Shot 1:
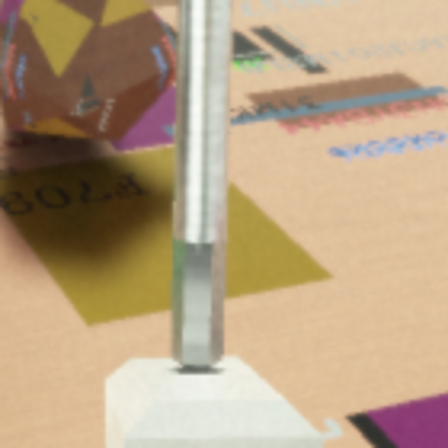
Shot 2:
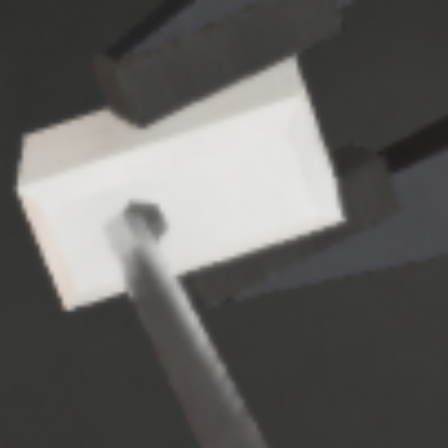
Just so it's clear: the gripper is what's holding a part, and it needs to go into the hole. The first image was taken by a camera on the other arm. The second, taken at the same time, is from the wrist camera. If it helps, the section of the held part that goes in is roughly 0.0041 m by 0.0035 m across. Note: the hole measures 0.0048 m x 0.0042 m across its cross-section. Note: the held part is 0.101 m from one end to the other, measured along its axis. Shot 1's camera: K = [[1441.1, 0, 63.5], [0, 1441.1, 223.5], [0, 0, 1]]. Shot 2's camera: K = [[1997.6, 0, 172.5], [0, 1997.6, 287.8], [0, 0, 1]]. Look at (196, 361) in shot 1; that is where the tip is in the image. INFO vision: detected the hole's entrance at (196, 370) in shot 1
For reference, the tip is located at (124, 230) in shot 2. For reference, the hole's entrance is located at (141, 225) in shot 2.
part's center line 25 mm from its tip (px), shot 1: (204, 39)
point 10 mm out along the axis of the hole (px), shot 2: (140, 269)
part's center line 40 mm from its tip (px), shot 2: (212, 405)
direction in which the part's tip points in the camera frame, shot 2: [-0.18, -0.34, 0.92]
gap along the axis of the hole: 0.5 mm
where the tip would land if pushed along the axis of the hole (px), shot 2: (124, 228)
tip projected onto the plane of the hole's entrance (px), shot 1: (196, 367)

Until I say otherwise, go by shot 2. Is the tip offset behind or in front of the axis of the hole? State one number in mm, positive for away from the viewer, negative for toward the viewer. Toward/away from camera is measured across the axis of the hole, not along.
0.4

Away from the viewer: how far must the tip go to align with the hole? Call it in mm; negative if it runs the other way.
-0.4

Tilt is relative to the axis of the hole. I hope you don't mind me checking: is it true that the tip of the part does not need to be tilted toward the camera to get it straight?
No

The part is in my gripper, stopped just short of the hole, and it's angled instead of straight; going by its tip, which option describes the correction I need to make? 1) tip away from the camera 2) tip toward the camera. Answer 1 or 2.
2

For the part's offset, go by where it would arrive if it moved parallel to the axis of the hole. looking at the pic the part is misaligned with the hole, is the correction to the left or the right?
to the right

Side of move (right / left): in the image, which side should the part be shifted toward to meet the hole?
Right

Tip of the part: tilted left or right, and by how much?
Left by 10°

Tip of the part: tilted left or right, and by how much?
Left by 10°

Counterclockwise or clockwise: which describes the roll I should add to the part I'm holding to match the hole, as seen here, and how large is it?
Counterclockwise, 8°.

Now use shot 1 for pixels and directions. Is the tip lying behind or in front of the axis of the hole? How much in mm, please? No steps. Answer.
behind, 1.6 mm
